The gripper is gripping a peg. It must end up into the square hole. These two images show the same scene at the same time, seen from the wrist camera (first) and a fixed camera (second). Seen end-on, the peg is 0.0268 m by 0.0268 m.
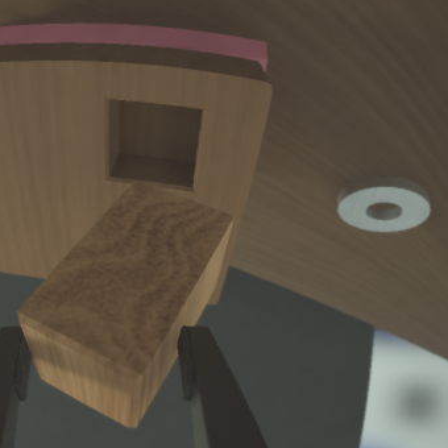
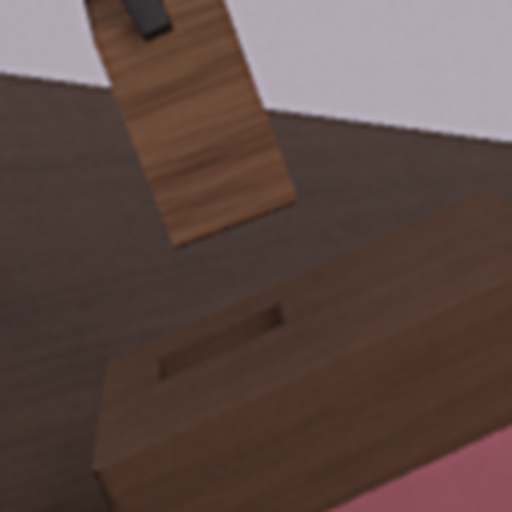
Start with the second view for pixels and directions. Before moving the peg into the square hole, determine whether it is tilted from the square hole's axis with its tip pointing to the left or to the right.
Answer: left

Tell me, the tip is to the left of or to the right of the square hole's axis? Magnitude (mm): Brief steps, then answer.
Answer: Tip at (228,201), square hole at (217,339)
Gap along the axis ≈ 23.7 mm
Pushed straight in, it lands at (273,303)
Its miss has a component of 65.8 px to the right
Scale that way ≈ 4.87 px/mm
Offset = 65.8 / 4.87 = 13.5 mm
Final answer: right, 13.5 mm

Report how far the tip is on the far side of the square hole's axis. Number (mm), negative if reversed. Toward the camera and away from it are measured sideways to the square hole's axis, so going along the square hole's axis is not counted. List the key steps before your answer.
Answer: The second view: tip at (228,201), square hole at (217,339)
The first view: tip at (180,233), square hole at (152,145)
Let g be the gap along the axis, d the offset away from the second view's camera, and s the offset to the right in the second view
s ≈ 13.5 mm
In the second view it looks 25.3 mm out along the axis: 0.98 g + 0.18 d = 25.3
In the first view it looks 13.4 mm across the axis (right is positive): 0.98 d + 0.21 s = 13.4
Solving: g = 23.8 mm, d = 10.8 mm
Final answer: 10.8

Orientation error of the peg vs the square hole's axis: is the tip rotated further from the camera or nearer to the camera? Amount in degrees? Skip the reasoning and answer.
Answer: further, 19°

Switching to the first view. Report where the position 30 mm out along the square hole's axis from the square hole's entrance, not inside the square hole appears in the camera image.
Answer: (137,201)

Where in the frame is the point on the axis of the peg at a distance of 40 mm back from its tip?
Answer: (102,344)

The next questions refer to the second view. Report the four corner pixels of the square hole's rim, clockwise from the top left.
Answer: (157,354), (275,300), (282,323), (156,381)

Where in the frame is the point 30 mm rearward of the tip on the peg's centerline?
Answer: (181,77)

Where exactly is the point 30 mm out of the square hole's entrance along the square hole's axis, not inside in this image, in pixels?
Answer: (158,206)

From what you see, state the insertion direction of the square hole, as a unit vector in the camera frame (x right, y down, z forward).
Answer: [0.39, 0.92, 0.09]

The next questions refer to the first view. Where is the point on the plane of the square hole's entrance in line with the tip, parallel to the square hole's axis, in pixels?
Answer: (185,187)
